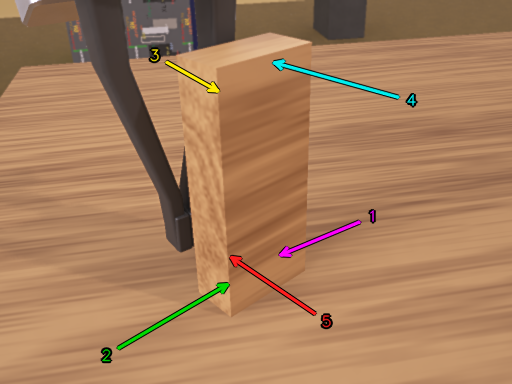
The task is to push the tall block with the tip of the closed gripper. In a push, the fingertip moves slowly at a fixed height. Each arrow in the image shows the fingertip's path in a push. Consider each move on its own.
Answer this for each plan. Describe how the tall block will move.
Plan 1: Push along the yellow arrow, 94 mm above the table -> It starts to tip over.
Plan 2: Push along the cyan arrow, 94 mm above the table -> It starts to tip over.
